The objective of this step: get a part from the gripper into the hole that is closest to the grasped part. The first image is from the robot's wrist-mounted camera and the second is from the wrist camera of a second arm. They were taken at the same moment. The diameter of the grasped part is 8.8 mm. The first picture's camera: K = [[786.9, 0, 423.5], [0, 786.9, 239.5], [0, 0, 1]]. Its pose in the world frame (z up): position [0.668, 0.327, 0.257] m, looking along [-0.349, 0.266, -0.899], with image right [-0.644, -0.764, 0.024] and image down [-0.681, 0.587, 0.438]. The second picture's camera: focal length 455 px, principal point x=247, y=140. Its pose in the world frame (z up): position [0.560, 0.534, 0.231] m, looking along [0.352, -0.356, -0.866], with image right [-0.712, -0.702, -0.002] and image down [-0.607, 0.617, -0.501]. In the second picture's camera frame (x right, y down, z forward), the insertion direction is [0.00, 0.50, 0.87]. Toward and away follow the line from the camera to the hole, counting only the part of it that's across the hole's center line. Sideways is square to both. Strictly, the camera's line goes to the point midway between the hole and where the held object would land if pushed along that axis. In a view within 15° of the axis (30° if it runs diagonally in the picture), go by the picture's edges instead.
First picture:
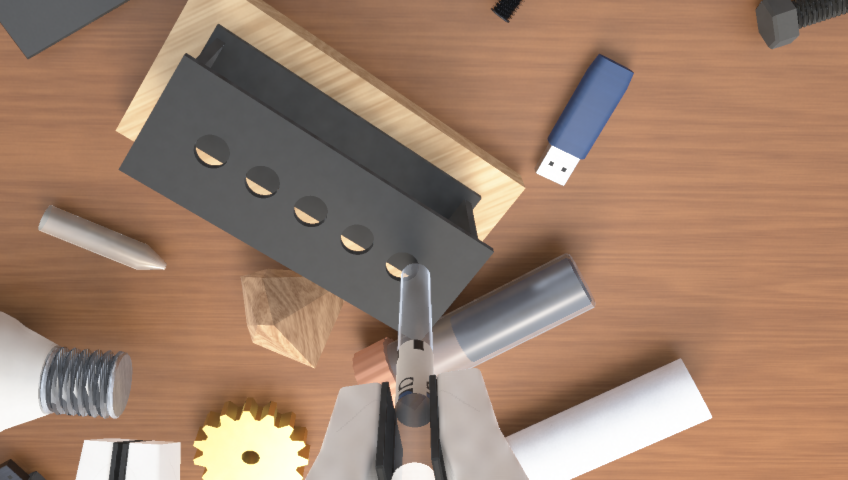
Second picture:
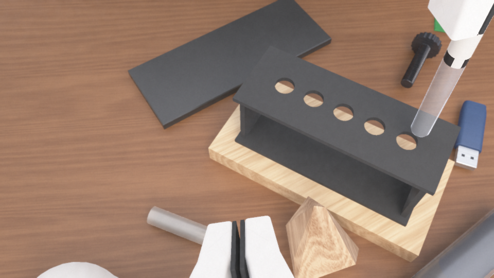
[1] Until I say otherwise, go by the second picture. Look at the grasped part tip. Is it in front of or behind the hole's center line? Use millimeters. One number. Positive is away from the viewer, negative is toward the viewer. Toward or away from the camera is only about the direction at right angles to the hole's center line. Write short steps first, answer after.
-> The second picture: tip at x=419, y=130, hole at x=407, y=140
The first picture: tip at x=415, y=275, hole at x=402, y=267
Let g be the gap along the axis, d the offset away from the second picture's camera, and s the offset to the right in the second picture
s ≈ 2.4 mm
In the second picture it looks 7.0 mm out along the axis: 0.58 g + 0.82 d - 0.01 s = 7.0
In the first picture it looks 2.5 mm out along the axis: 0.47 g - 0.68 d + 0.57 s = 2.5
Solving: g = 7.3 mm, d = 3.4 mm
=> 3.4
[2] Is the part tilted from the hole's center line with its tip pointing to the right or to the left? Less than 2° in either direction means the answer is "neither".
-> right
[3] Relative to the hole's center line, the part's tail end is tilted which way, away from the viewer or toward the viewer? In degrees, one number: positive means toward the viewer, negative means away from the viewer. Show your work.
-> If it were straight, the part would be seen about 37° from end-on
It's seen about 39° from end-on
Its tail end leans 39 - 37 = 2° away from the viewer, so its tip points toward the viewer
=> -2
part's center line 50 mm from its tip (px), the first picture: x=415, y=362
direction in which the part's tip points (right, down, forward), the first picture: [-0.01, -0.38, 0.93]
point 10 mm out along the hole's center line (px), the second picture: x=413, y=129
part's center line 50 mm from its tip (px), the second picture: x=458, y=54
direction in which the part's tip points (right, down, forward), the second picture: [0.02, 0.56, 0.83]
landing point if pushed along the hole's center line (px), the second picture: x=414, y=138
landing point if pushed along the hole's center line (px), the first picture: x=415, y=264
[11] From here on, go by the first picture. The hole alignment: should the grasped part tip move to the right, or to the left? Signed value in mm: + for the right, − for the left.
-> -4.0
